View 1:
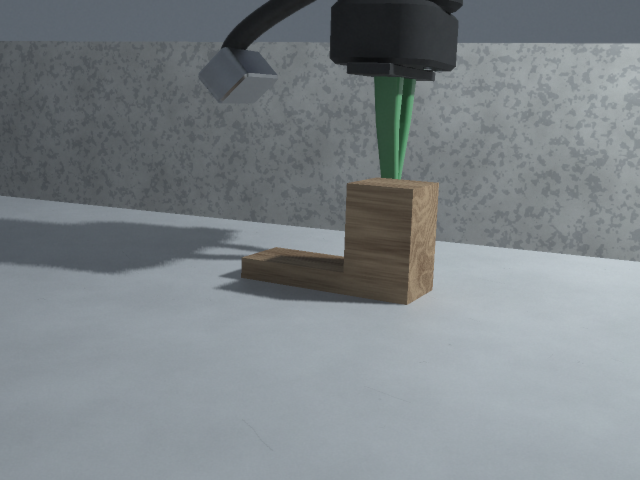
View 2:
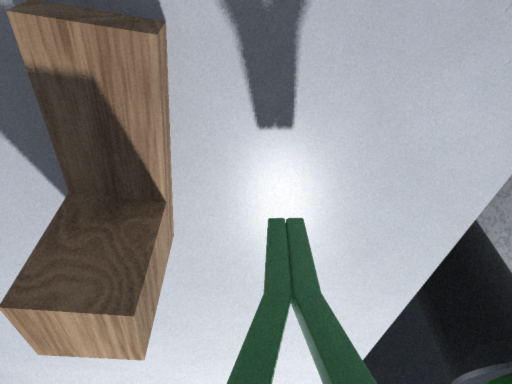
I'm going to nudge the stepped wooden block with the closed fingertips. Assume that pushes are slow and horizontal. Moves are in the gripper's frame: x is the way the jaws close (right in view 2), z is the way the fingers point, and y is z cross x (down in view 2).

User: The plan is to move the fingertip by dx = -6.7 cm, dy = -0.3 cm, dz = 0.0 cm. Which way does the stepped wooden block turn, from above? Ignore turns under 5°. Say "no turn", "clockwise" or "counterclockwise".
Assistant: no turn
